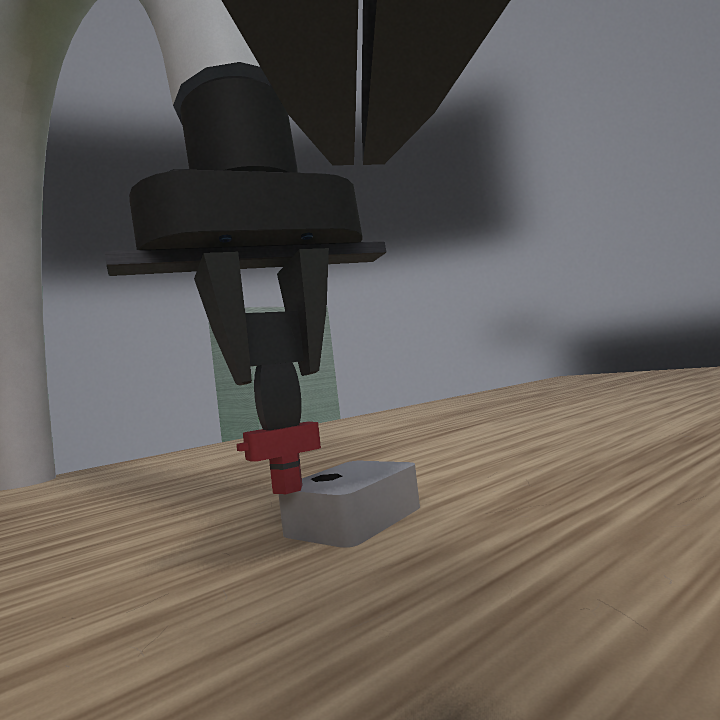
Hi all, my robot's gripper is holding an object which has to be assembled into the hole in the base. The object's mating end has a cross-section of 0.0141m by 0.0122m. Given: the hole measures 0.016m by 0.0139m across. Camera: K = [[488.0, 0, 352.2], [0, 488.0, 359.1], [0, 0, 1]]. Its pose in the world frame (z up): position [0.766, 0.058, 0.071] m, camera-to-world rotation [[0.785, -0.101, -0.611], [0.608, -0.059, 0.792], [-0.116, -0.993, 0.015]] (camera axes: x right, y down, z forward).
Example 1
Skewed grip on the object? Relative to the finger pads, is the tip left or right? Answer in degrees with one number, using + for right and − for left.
-2
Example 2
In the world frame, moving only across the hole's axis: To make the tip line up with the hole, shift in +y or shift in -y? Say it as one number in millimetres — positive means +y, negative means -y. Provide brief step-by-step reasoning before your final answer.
Move right ≈ 17.9 mm, along [0.71, 0.70, 0.00]
Move away from the camera ≈ 15.2 mm, along [-0.70, 0.71, 0.00]
y: 17.9 × 0.7 + 15.2 × 0.71 = 23.3 mm
Answer: 23.3
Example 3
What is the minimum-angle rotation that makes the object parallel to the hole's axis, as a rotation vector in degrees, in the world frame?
[0, -1, 0]
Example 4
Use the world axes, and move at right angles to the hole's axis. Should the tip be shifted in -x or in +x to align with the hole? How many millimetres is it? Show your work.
Move right ≈ 17.9 mm, along [0.71, 0.70, 0.00]
Move away from the camera ≈ 15.2 mm, along [-0.70, 0.71, 0.00]
x: 17.9 × 0.71 + 15.2 × -0.7 = 2.1 mm
Answer: 2.1 mm +x
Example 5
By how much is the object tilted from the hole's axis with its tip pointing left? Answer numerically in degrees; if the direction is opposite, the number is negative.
0
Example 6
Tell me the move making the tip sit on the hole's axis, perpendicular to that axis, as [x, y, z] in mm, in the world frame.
[2.1, 23.4, 0.0]
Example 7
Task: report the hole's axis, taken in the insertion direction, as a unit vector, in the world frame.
[0.00, 0.00, -1.00]
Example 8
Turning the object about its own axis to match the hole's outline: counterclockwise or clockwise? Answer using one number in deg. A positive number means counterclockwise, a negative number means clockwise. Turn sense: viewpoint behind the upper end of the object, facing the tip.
21
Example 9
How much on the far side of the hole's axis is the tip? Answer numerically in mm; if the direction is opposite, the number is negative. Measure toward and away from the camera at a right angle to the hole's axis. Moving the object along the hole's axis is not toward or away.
-15.2
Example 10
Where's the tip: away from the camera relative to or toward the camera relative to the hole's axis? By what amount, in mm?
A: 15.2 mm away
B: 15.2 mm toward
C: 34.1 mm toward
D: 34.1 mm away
B
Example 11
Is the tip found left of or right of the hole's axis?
left
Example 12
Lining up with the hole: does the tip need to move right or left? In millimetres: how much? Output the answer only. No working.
17.9 mm right
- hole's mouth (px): [326, 477]
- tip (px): [287, 490]
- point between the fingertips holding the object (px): [278, 379]
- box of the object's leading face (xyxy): [273, 486, 301, 494]
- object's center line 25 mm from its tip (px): [281, 433]
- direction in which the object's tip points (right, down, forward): [0.11, 0.99, -0.01]
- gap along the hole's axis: 0.2 mm
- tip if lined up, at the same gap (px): [326, 477]
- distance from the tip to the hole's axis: 23.5 mm
